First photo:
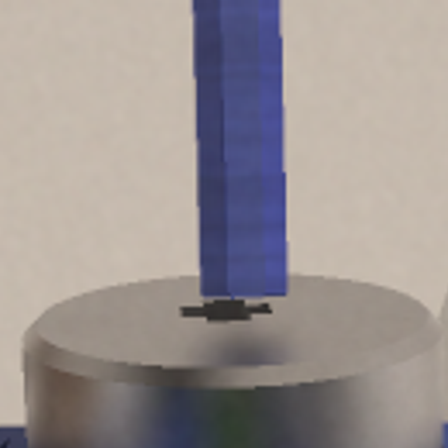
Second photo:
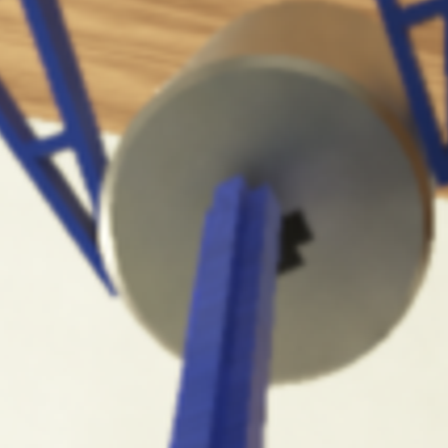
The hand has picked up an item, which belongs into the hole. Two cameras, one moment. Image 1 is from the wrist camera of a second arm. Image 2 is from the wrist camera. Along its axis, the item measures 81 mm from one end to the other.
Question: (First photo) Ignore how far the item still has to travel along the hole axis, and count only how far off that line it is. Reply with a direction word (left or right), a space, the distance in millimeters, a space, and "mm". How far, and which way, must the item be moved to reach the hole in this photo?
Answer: left 1.6 mm
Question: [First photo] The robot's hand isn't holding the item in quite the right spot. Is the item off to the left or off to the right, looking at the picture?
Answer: It's off to the right.
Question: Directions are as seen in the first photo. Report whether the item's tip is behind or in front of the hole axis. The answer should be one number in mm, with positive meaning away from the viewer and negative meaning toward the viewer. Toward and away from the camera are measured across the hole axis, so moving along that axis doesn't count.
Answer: -4.8
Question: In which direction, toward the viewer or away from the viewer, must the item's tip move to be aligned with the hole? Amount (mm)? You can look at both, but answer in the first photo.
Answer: Away, 4.8 mm
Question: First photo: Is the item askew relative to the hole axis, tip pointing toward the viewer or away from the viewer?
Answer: Toward
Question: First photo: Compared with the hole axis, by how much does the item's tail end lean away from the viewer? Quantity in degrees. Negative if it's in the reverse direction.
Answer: +9
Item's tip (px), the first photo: (243, 295)
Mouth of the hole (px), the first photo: (225, 310)
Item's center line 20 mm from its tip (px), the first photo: (237, 70)
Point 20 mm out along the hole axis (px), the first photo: (219, 93)
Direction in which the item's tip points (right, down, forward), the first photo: [0.03, 1.00, 0.03]
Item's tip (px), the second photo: (243, 208)
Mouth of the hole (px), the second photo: (274, 238)
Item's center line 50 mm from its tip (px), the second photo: (221, 405)
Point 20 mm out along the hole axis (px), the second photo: (258, 280)
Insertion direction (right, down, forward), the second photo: [0.15, -0.23, 0.96]
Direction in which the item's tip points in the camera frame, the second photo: [0.09, -0.38, 0.92]
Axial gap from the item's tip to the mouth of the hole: 2.4 mm
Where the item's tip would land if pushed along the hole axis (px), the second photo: (245, 204)
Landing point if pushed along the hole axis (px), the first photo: (244, 322)
